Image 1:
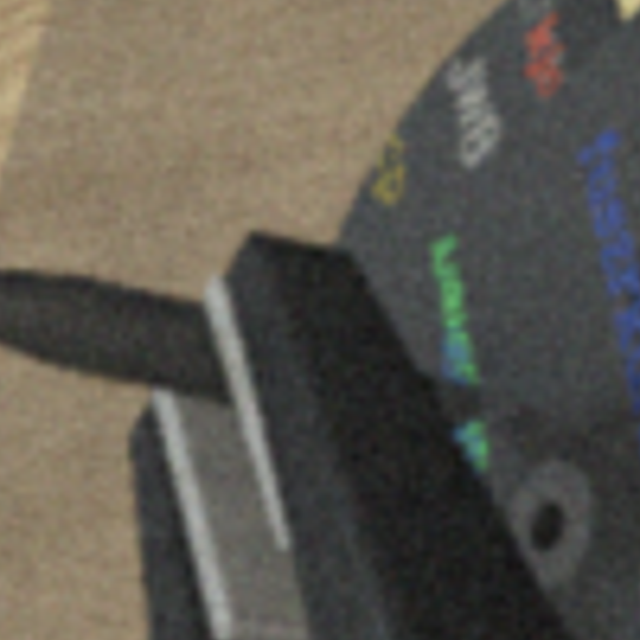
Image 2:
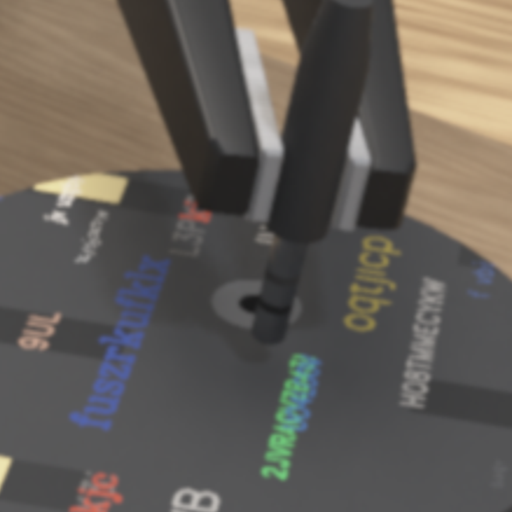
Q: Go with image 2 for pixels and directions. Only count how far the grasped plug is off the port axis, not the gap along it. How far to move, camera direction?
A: 10.8 mm away from the camera.
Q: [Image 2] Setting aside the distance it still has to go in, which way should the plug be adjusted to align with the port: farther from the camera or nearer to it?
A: Farther
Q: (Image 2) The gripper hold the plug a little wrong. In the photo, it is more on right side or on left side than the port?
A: Right side
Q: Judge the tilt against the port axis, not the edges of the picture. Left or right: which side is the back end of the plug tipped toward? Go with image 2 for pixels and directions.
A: Right
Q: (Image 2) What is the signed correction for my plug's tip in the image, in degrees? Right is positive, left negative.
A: 5°
